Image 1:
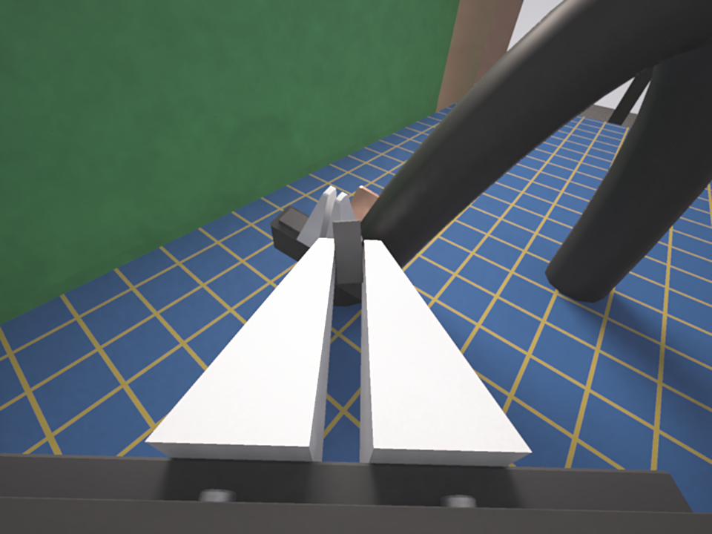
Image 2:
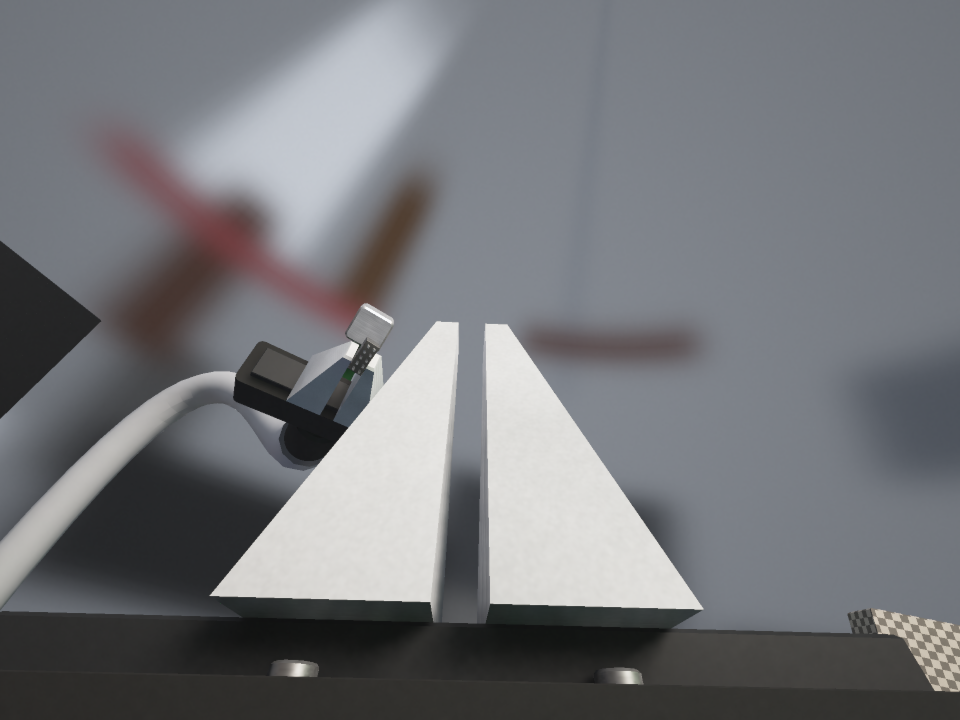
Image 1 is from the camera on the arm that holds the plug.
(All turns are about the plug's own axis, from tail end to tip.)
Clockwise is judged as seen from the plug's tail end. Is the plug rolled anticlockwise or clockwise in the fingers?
anticlockwise

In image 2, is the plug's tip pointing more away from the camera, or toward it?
toward

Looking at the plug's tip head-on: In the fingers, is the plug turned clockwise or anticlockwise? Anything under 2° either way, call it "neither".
clockwise
